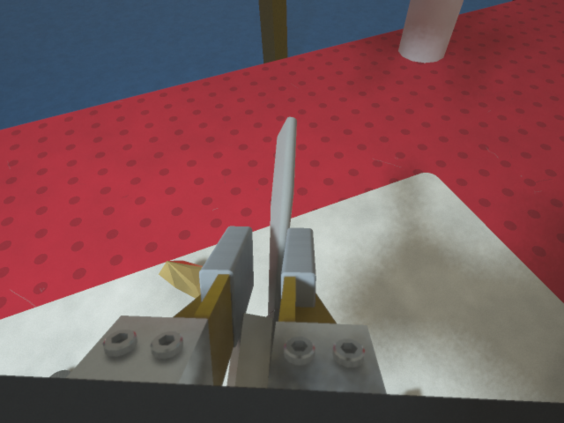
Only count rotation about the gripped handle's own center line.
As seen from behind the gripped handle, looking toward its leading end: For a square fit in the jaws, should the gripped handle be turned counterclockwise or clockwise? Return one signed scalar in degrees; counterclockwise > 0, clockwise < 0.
25

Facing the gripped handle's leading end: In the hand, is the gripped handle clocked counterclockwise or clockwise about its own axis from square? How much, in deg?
Counterclockwise, 25°

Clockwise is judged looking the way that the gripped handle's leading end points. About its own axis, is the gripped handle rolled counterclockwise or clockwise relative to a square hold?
Clockwise

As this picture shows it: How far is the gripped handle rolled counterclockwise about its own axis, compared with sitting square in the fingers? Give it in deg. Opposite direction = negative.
-25
